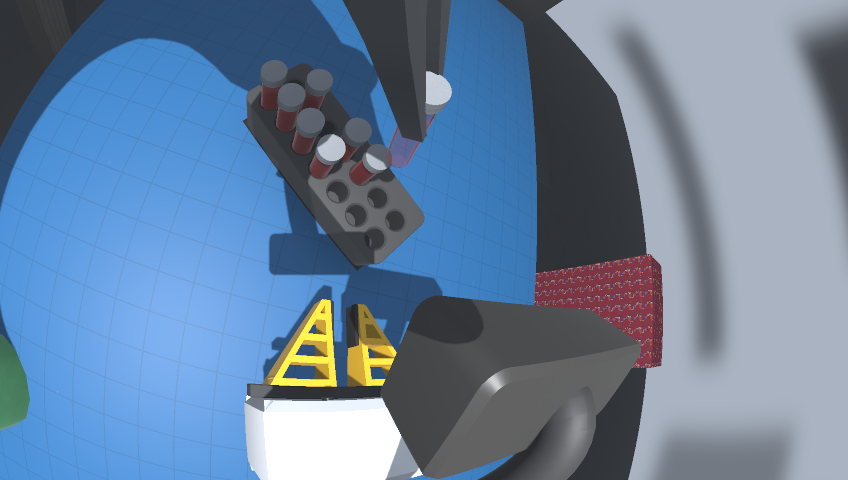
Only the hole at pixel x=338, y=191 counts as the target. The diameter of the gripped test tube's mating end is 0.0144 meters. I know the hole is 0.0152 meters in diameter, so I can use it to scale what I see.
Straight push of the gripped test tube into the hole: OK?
Not yet. Swing the gripped test tube's tail end 13° right and 4° down in the image, pivoting on its tip. Move the gripped test tube 23.7 mm left and 11.2 mm down in the image. Then push it straight in.
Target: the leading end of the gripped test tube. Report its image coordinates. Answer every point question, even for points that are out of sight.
(398, 157)
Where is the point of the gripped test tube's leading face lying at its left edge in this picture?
(387, 156)
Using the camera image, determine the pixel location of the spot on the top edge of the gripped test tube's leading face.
(398, 147)
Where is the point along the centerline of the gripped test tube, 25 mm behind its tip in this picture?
(407, 138)
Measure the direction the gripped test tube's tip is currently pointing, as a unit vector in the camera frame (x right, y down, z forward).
[-0.26, 0.17, 0.95]
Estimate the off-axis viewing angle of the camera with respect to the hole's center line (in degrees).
19
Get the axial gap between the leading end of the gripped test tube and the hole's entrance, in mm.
50.9
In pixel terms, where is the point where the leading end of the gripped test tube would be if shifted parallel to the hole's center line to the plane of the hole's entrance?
(370, 179)
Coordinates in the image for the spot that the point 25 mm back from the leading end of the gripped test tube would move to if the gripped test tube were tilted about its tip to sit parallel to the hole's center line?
(417, 142)
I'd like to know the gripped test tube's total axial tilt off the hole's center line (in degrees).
14
